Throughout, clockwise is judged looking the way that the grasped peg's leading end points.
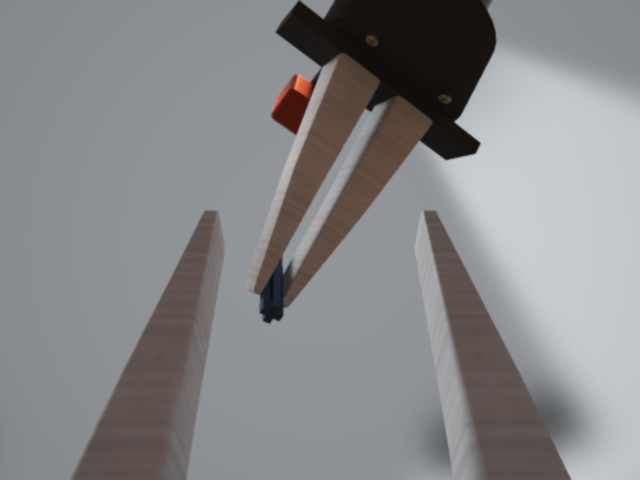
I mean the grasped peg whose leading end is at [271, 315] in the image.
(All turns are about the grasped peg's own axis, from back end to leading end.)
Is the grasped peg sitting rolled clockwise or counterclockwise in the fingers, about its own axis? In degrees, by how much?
clockwise, 5°
